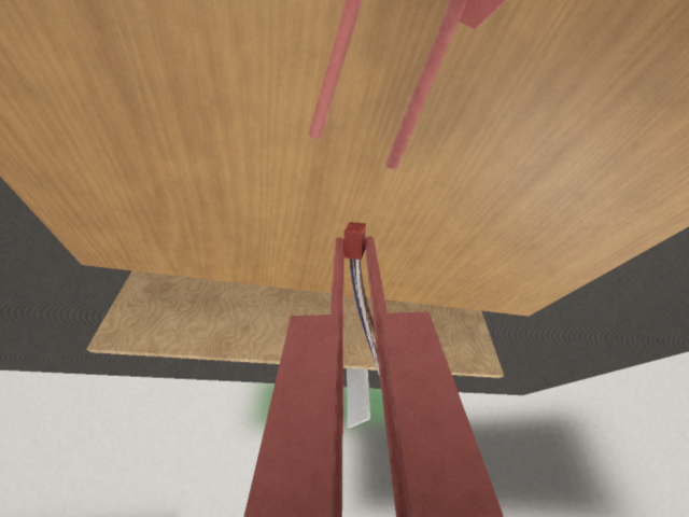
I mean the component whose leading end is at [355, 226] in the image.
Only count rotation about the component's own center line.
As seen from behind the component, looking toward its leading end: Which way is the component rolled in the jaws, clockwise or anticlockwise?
Anticlockwise

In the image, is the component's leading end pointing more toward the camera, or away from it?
Toward
